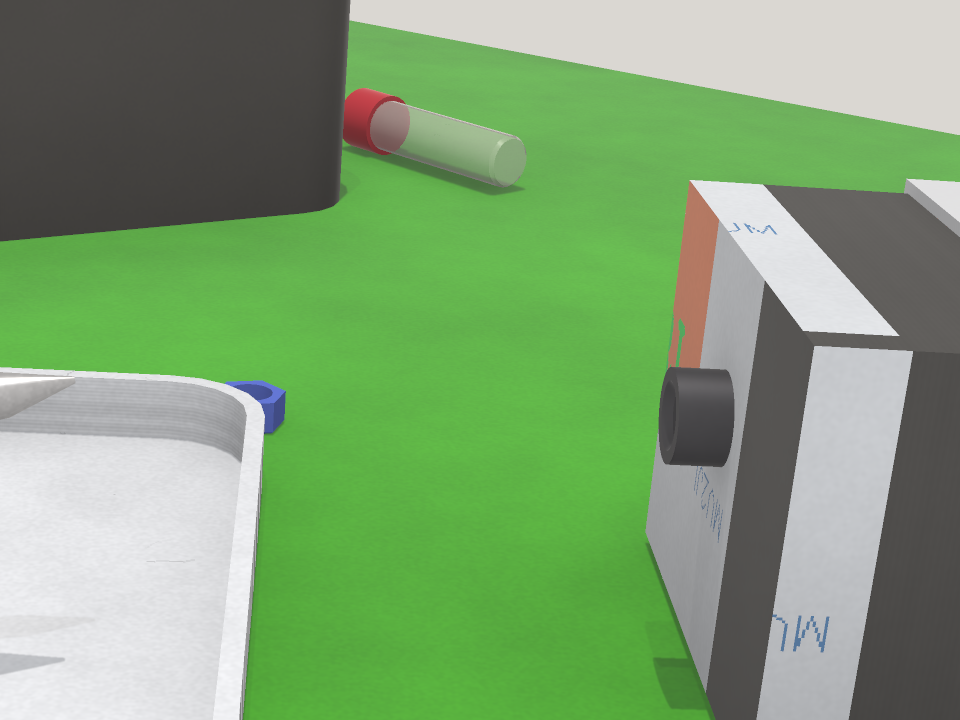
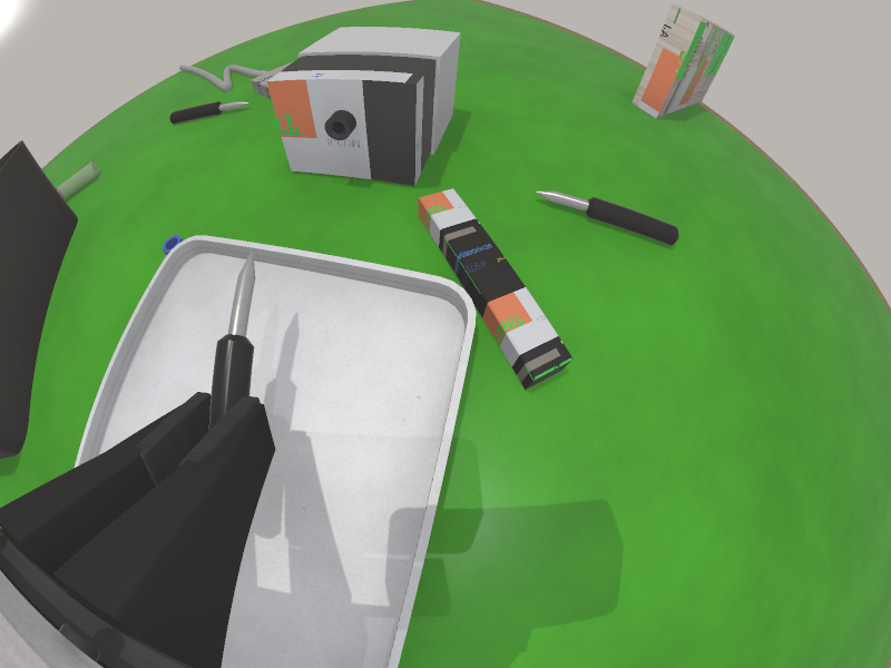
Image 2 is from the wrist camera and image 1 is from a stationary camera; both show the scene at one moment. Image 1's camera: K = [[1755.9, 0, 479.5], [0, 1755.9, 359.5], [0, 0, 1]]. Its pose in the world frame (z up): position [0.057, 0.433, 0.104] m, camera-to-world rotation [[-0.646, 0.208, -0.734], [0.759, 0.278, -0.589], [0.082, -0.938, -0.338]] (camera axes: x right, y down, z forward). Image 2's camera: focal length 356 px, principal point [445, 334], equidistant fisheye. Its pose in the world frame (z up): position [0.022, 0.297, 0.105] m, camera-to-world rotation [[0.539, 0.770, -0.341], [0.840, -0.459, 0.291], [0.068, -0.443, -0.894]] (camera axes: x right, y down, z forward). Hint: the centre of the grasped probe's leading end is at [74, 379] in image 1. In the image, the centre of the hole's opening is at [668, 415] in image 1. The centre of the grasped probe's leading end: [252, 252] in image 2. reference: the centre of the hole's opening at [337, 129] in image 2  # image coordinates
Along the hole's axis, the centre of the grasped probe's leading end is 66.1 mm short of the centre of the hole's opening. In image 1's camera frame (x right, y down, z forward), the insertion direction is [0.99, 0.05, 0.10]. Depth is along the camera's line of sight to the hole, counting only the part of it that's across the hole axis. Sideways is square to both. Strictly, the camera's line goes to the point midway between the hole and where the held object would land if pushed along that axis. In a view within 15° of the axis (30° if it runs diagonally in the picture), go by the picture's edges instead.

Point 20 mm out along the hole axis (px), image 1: [494, 407]
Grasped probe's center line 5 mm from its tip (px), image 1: [28, 389]
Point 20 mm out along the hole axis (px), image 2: [314, 157]
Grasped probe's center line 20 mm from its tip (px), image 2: [239, 321]
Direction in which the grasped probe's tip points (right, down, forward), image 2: [0.00, -0.97, 0.26]
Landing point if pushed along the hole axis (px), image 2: [343, 125]
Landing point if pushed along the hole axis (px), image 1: [675, 409]
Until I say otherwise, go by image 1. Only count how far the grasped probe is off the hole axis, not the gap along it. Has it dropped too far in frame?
No
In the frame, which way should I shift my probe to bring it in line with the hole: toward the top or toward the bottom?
bottom
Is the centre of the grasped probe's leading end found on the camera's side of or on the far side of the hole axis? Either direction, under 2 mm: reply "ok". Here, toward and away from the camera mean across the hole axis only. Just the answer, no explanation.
Camera's side
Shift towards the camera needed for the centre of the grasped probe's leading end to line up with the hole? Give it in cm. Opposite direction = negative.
-0.3
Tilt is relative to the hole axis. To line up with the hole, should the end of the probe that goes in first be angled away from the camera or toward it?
toward
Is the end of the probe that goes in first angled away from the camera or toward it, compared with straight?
away
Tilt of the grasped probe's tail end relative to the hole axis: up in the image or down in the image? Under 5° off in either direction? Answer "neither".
Down
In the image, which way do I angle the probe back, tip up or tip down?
Tip down
